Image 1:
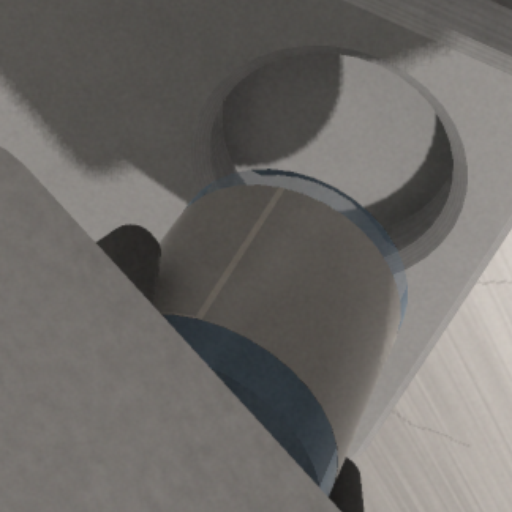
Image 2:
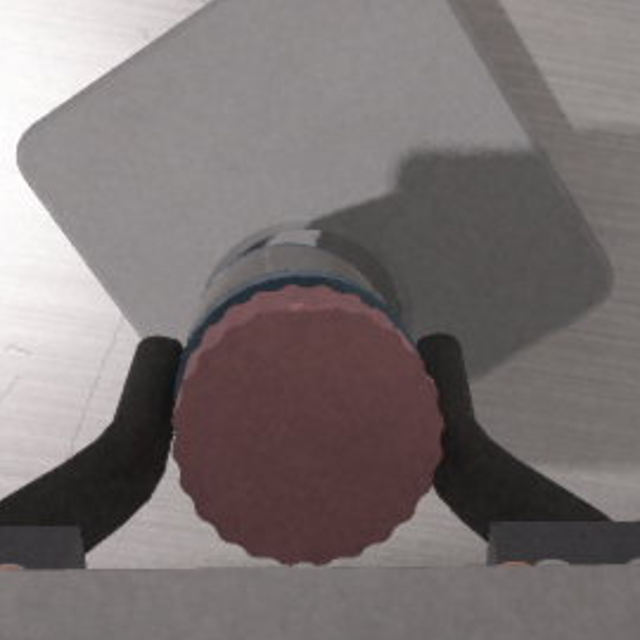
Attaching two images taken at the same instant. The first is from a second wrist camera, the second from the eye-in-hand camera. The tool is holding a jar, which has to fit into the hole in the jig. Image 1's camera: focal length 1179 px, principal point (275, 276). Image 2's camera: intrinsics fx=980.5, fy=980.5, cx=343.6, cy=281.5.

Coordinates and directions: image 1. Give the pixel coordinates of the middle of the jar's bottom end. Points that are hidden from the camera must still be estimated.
(294, 265)
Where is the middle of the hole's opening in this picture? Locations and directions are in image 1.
(326, 172)
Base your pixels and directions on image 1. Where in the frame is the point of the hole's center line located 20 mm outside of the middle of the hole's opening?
(298, 265)
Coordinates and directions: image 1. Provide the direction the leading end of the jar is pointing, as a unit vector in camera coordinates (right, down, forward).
[0.34, -0.57, 0.75]
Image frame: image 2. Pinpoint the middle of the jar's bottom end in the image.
(289, 338)
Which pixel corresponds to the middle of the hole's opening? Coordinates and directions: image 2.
(306, 326)
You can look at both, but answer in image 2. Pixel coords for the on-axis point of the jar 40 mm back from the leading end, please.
(304, 412)
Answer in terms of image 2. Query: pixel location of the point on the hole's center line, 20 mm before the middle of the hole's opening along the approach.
(302, 367)
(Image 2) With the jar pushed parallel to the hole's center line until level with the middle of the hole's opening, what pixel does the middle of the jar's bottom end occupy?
(294, 308)
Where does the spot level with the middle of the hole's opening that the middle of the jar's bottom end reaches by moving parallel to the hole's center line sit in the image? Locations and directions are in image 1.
(316, 194)
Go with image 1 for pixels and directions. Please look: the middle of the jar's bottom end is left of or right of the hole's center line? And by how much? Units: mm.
Left, 0.5 mm
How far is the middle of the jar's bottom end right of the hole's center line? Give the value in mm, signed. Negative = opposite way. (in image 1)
-0.5
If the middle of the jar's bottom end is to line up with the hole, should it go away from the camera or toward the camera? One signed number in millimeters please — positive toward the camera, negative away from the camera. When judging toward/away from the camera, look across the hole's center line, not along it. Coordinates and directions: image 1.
3.7
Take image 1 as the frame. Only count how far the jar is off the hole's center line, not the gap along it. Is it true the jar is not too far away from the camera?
No
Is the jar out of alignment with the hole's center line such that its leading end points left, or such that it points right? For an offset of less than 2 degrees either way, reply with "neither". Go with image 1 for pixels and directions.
Right
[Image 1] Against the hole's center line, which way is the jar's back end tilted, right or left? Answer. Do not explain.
Left
